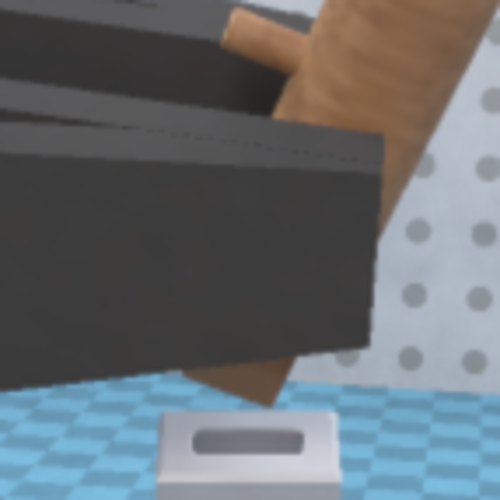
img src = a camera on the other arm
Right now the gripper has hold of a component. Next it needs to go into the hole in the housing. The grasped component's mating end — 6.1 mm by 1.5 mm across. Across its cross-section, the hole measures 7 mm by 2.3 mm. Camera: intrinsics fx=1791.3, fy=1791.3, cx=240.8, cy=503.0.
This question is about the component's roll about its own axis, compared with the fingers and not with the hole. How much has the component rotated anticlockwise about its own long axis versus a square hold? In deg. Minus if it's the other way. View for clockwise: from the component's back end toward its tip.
0

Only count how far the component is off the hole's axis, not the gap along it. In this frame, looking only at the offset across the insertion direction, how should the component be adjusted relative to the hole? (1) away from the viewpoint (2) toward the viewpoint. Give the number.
2

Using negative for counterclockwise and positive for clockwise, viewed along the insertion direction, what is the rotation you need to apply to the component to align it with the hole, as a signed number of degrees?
-5°

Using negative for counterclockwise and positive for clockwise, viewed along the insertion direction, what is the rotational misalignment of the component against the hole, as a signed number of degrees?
+5°

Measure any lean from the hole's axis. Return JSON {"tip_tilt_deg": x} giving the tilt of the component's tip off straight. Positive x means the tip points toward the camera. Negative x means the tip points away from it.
{"tip_tilt_deg": 2}

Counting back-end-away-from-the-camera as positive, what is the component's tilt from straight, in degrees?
2 degrees

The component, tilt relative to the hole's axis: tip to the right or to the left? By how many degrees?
left, 21 deg
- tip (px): [226, 386]
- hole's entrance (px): [247, 441]
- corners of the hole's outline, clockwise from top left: [192, 429], [302, 429], [303, 454], [191, 454]
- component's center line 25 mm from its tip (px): [394, 37]
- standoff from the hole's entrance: 4 mm
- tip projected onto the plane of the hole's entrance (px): [227, 433]
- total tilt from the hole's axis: 21 deg
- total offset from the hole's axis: 2 mm
